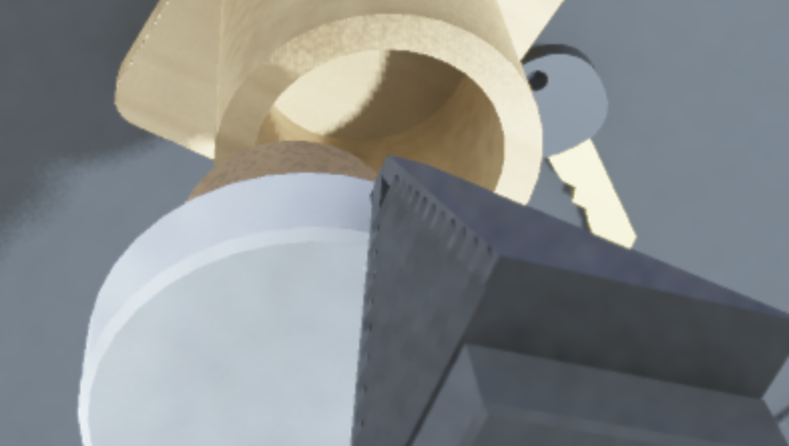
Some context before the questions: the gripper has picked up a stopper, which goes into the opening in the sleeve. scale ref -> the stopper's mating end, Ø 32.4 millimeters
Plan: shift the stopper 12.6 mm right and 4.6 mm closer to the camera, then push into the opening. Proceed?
Yes. It's already straight, so go ahead.
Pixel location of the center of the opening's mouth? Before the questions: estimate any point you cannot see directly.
[381, 159]
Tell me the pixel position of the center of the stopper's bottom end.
[289, 232]
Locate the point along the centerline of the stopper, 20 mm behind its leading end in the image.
[296, 337]
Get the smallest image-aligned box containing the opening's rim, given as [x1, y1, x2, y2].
[254, 49, 505, 261]
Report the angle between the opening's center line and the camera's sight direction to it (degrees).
34
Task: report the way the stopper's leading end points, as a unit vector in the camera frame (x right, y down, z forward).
[-0.16, -0.42, 0.89]
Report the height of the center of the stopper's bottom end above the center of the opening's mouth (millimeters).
7.1
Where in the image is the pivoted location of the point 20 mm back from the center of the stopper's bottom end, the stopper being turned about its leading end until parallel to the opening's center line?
[293, 339]
